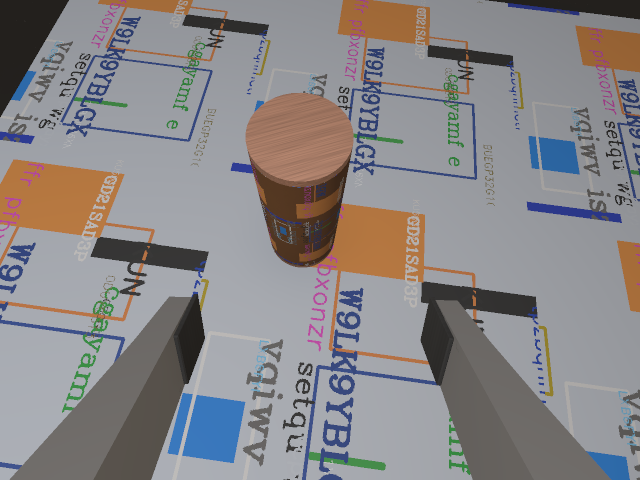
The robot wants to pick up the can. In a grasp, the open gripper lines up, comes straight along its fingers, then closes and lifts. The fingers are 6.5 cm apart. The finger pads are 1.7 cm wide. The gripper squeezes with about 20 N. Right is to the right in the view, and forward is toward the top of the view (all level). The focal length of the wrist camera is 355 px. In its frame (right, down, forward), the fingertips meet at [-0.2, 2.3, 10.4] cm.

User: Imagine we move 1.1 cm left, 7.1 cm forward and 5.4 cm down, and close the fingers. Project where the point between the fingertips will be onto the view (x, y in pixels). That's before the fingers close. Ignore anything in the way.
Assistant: [292, 193]

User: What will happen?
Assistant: It slips out as the fingers close.
